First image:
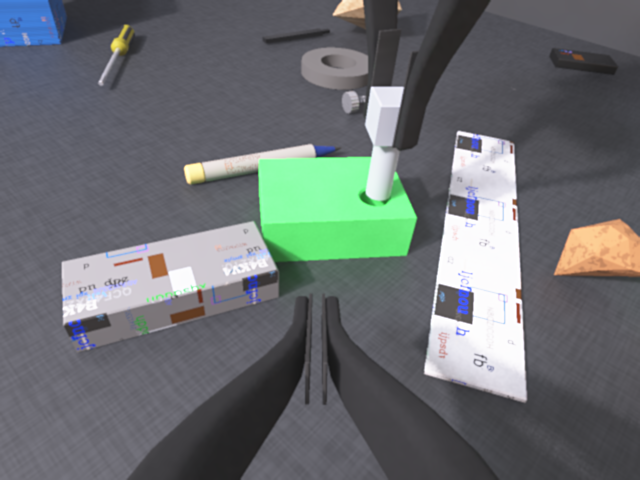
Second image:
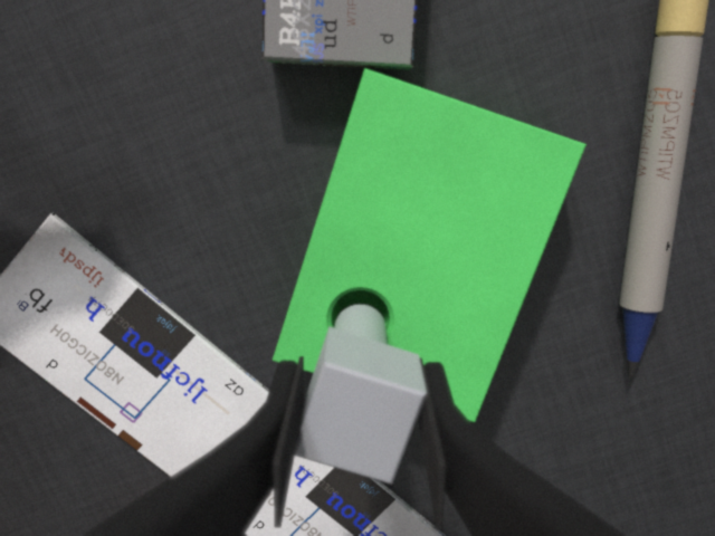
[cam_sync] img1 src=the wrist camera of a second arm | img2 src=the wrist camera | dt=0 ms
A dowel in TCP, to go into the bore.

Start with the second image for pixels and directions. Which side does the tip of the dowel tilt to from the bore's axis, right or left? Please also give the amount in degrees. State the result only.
0°
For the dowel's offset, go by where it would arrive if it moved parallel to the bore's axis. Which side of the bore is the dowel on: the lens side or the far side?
the far side
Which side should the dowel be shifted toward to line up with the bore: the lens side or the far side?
the lens side
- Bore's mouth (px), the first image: (374,196)
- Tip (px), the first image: (378,192)
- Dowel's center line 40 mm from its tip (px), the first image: (393,113)
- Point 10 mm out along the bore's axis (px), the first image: (377,178)
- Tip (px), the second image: (360,328)
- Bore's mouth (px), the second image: (360,319)
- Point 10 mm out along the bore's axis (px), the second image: (360,334)
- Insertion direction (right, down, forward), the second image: [0.00, -0.25, 0.97]
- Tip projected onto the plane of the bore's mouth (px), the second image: (360,326)
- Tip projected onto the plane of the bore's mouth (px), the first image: (377,195)
